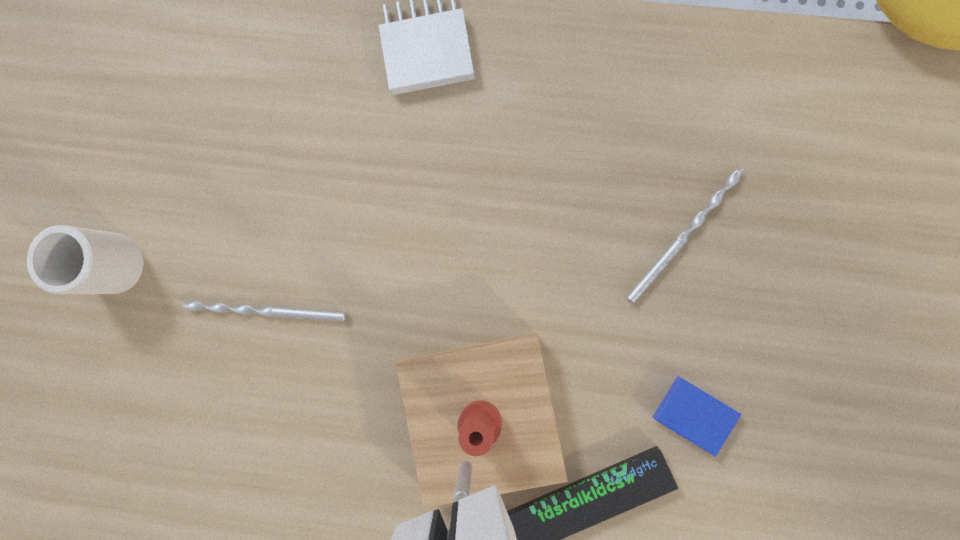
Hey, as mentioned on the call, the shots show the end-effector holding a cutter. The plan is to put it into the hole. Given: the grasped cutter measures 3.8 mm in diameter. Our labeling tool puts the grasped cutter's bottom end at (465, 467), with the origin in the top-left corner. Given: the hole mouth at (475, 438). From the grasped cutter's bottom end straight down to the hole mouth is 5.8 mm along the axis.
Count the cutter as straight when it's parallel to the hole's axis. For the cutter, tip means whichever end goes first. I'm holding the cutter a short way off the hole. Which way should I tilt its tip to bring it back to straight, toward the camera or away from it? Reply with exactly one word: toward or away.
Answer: toward
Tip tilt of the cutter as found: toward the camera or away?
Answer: As found, the tip is tilted 2° away from the camera.
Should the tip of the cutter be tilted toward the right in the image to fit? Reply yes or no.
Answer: yes
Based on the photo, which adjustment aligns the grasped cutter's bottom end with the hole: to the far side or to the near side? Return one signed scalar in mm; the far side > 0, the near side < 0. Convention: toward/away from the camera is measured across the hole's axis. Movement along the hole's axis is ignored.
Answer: -7.3
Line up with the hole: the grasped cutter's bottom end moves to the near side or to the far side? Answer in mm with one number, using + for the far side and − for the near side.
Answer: -7.3
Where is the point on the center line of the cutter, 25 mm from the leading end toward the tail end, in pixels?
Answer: (461, 496)
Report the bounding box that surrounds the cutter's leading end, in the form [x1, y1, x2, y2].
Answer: [459, 460, 472, 474]
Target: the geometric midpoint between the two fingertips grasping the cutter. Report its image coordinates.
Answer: (455, 528)
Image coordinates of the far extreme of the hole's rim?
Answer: (473, 445)
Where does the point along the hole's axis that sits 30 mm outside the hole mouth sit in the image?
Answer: (467, 468)
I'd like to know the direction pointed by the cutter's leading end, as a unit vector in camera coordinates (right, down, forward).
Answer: [0.02, 0.06, 1.00]
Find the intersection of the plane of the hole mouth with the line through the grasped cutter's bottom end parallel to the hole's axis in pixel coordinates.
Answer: (467, 461)
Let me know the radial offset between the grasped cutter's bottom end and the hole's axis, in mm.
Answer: 7.3 mm
